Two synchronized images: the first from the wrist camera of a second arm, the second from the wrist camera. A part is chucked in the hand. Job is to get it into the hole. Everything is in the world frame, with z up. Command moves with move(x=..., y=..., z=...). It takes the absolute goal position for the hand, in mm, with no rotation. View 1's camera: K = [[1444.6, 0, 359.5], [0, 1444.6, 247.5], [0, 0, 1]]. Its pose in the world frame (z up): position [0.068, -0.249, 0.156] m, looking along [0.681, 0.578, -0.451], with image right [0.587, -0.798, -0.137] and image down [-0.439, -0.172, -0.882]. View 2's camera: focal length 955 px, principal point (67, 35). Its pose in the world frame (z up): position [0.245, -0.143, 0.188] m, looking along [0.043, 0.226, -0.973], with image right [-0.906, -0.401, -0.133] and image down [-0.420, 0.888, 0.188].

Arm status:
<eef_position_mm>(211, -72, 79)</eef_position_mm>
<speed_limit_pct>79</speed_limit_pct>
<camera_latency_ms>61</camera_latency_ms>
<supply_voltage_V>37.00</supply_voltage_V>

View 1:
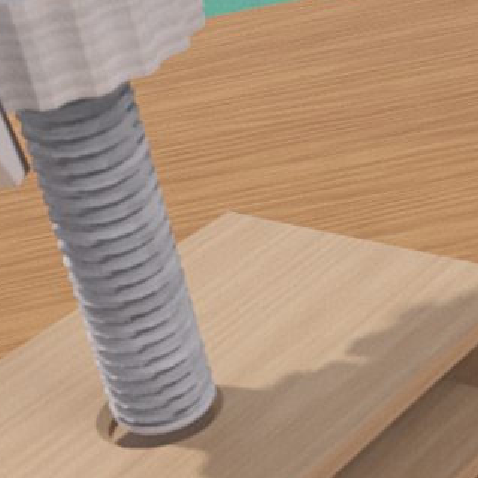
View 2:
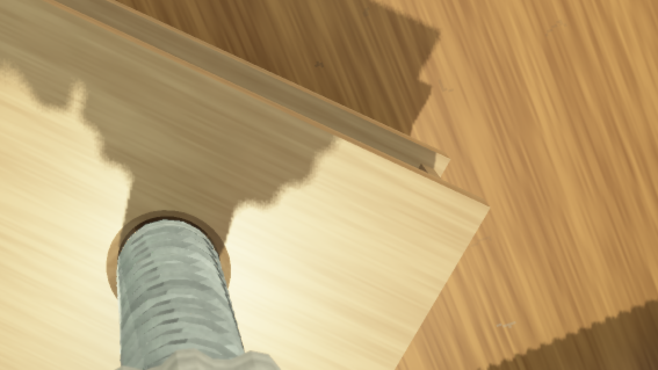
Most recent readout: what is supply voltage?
37.00 V
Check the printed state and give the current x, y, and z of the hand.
(211, -72, 79)
